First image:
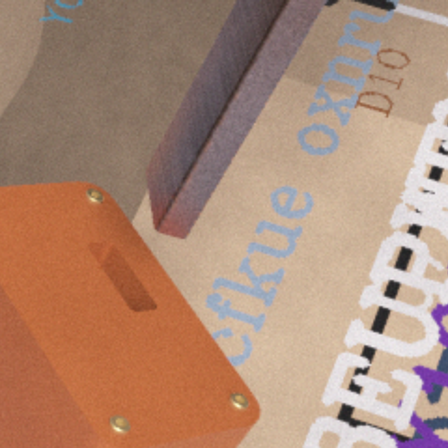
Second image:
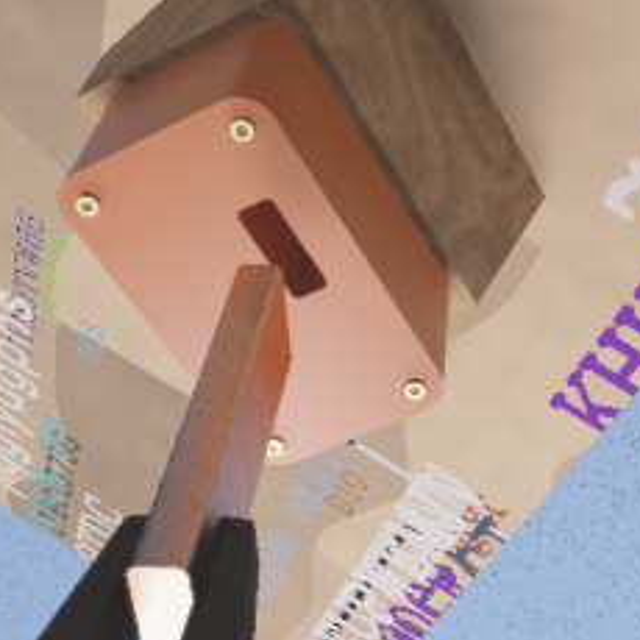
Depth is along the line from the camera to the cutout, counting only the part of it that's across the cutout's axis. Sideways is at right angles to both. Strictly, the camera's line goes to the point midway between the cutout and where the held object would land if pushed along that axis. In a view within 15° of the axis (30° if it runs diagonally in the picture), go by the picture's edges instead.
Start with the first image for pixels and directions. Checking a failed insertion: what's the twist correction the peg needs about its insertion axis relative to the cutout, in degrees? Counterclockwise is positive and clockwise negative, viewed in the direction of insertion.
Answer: 27°
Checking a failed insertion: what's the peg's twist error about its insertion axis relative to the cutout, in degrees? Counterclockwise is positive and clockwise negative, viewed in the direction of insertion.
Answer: -27°
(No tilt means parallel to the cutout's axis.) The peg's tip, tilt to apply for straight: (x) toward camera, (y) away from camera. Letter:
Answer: x
